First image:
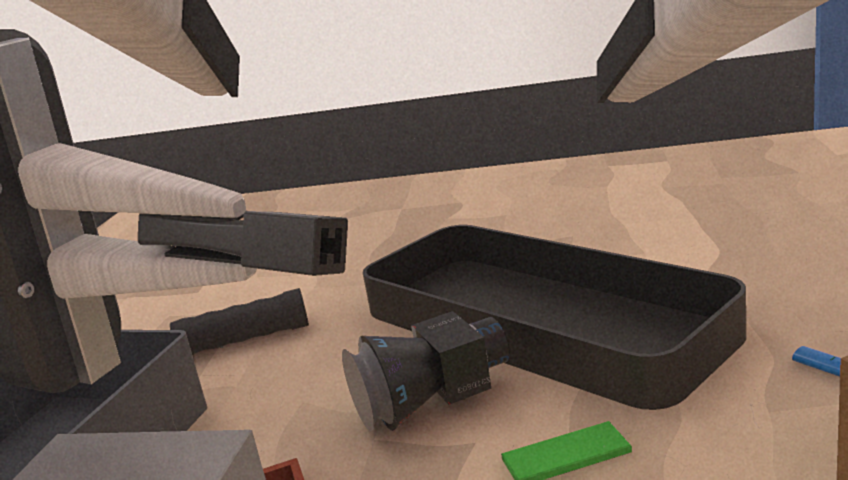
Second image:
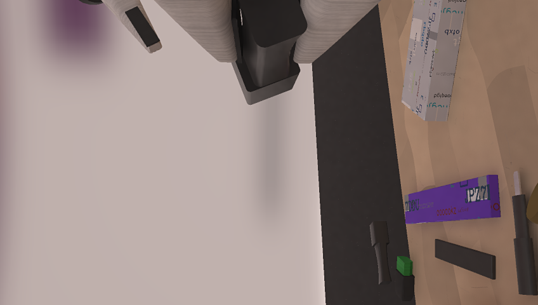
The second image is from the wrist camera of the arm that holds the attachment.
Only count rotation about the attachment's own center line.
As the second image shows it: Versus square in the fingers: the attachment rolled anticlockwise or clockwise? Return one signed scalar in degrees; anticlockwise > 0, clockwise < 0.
22
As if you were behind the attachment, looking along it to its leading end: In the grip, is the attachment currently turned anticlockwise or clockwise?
Anticlockwise
